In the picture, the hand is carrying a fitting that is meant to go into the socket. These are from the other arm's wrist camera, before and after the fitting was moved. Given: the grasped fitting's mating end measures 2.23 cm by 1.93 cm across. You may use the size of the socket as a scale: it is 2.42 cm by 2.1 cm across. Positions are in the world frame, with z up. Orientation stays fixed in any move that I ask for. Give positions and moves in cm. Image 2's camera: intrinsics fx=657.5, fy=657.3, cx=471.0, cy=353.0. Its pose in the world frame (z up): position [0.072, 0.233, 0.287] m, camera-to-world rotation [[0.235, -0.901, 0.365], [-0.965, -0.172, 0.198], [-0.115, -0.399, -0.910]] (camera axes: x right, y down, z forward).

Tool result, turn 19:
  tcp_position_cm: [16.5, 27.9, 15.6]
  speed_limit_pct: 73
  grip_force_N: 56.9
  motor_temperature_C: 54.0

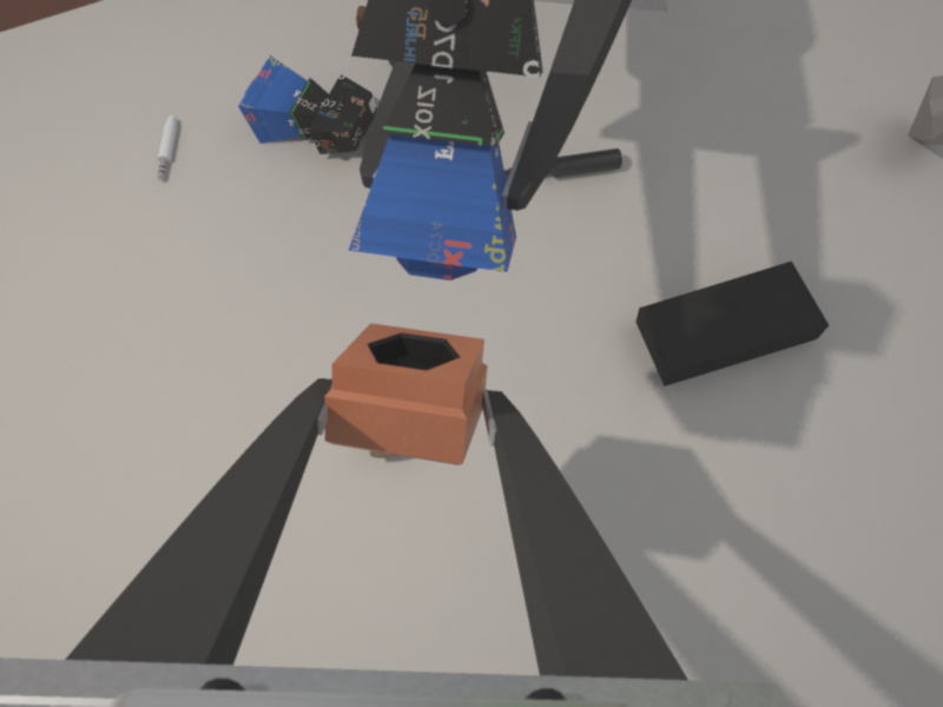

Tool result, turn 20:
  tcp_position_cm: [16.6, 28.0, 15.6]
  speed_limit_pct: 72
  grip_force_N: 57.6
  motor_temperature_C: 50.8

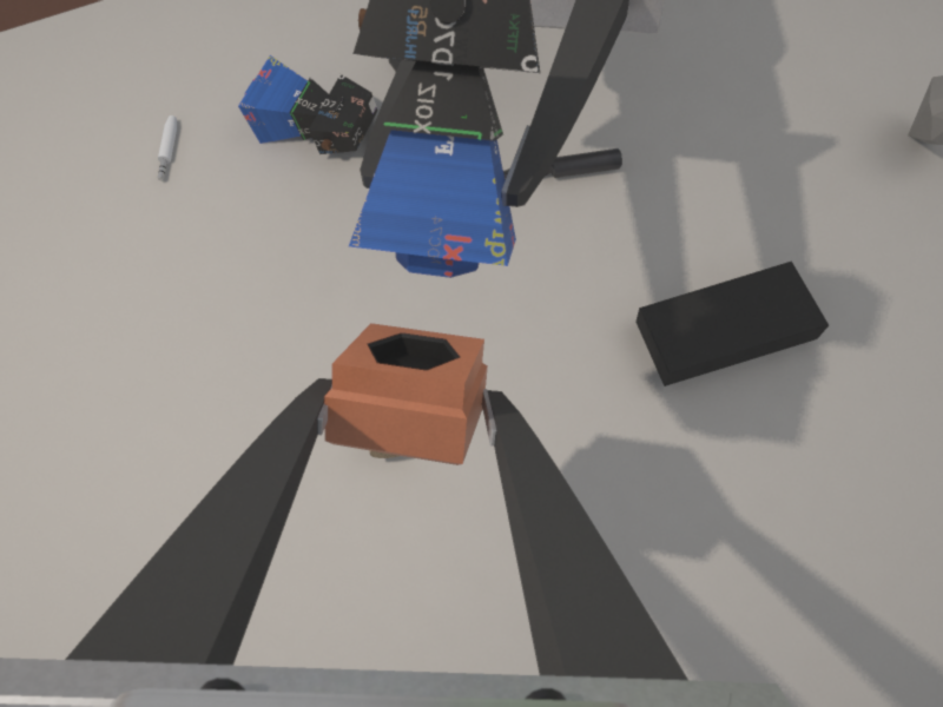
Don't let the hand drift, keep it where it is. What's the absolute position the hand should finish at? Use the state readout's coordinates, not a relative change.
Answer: [16.6, 28.0, 15.6]

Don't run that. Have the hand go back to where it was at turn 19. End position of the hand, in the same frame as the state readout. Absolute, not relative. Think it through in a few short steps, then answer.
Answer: Now at [16.6, 28.0, 15.6]
Move by [-0.1, -0.1, 0.0]
x: 16.6 - 0.1 = 16.5
y: 28.0 - 0.1 = 27.9
z: 15.6 + 0.0 = 15.6
Final answer: [16.5, 27.9, 15.6]

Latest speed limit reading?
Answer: 72%
